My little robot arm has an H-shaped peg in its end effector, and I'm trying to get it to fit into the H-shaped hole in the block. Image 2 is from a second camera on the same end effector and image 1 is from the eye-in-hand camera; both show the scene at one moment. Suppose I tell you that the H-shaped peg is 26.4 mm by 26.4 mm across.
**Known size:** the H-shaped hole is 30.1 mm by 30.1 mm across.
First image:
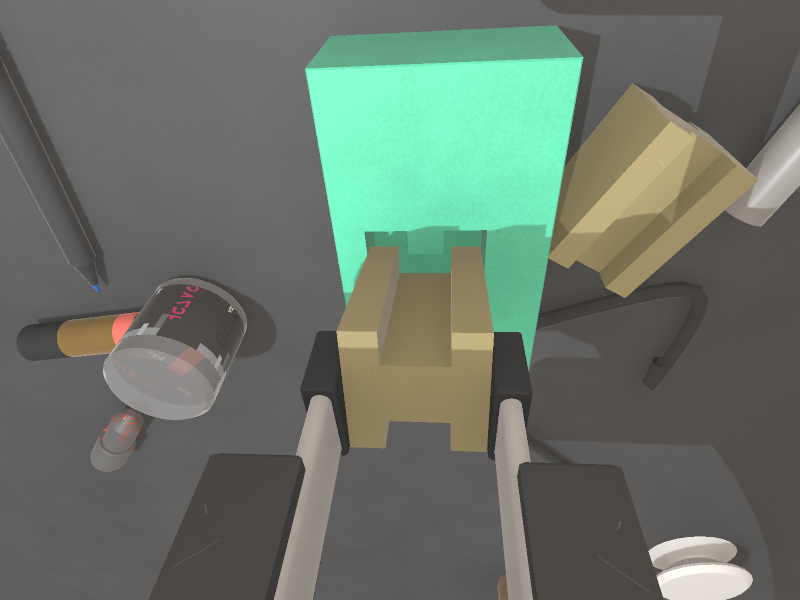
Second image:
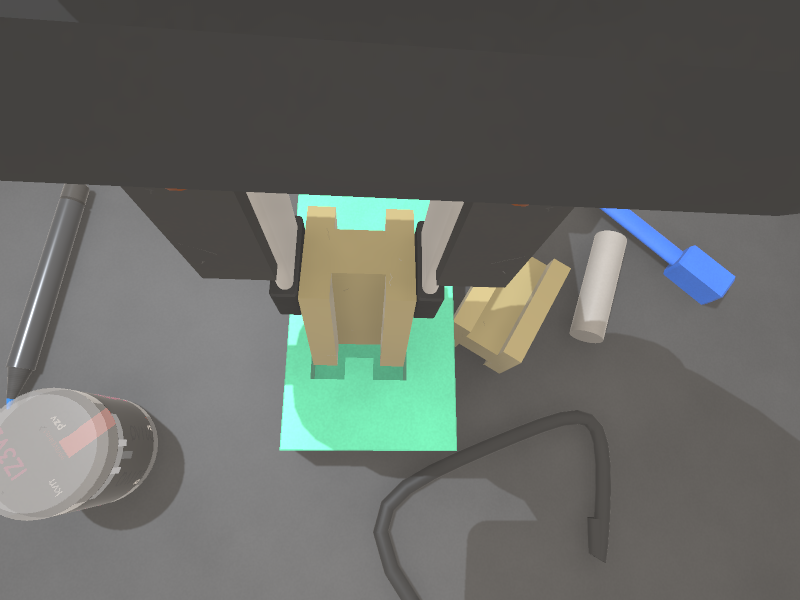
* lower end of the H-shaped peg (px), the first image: (425, 295)
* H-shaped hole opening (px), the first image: (426, 279)
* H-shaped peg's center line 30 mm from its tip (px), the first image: (418, 364)
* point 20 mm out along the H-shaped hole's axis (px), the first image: (424, 332)
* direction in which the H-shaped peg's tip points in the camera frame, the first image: [0.09, -0.46, 0.88]
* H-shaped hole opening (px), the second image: (360, 332)
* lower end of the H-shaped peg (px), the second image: (360, 325)
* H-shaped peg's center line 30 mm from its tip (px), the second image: (359, 273)
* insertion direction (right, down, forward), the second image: [-0.08, 0.28, 0.96]
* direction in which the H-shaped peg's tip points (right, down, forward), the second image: [-0.07, 0.49, 0.87]
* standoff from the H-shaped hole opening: 7.4 mm
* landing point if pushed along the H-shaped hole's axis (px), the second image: (360, 331)
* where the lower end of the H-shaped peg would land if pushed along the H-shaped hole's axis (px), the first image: (426, 277)
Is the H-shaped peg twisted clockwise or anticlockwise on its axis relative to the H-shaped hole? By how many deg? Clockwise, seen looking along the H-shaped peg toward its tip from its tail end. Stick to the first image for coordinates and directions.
0°
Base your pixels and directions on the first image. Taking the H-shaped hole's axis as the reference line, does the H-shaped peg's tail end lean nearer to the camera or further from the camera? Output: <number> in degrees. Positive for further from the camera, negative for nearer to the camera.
-13
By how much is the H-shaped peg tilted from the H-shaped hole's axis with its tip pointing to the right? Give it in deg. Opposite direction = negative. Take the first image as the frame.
1
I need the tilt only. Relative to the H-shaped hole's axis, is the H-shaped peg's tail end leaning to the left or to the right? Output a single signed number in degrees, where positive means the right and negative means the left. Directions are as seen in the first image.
-1
